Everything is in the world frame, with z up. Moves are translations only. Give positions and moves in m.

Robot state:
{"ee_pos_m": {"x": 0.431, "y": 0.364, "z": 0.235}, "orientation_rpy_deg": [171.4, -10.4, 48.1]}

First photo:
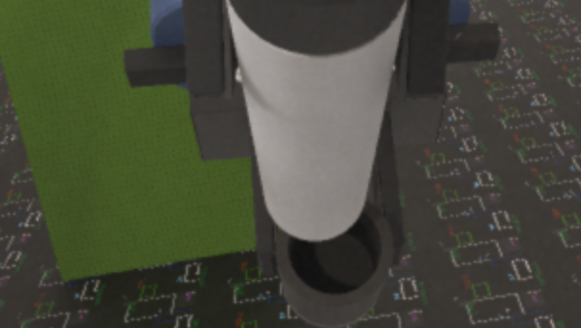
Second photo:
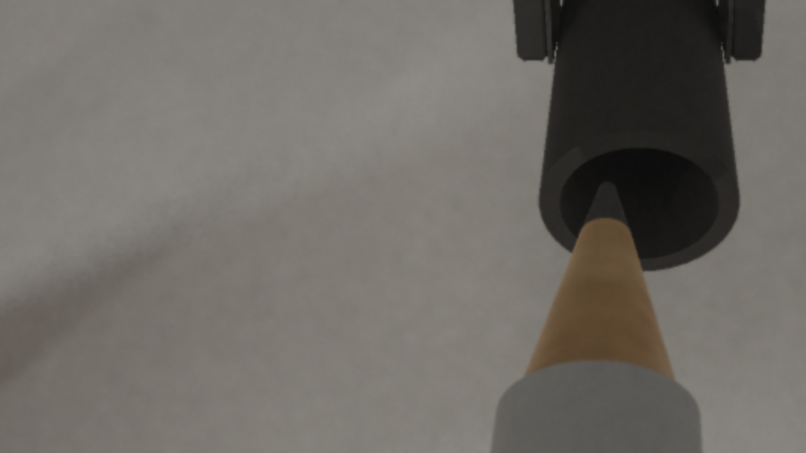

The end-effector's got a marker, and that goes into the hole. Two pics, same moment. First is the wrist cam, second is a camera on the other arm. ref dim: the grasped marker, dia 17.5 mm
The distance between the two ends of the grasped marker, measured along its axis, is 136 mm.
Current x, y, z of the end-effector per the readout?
{"x": 0.431, "y": 0.364, "z": 0.235}
